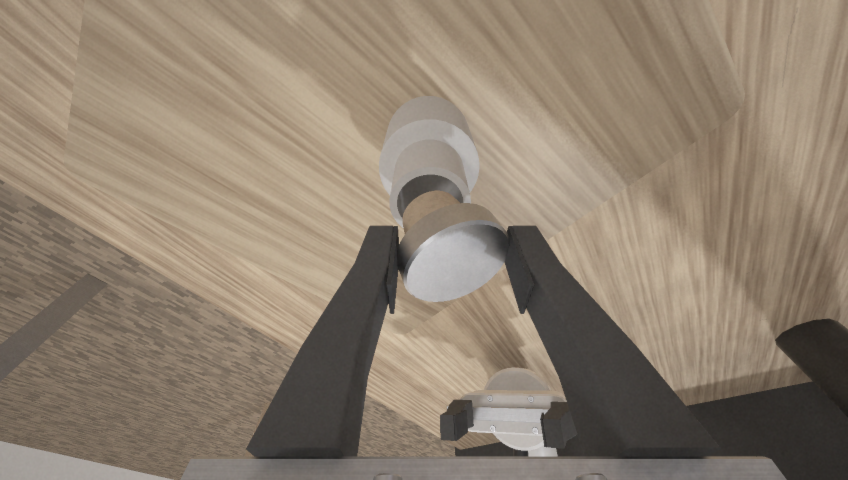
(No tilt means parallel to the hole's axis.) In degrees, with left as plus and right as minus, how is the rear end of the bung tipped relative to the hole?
-19°
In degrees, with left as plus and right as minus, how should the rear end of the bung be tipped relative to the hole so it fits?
+19°
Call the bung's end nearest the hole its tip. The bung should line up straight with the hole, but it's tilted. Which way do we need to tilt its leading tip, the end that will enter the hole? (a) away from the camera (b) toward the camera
a
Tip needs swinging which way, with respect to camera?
Away from the camera.
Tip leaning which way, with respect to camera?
Toward the camera.
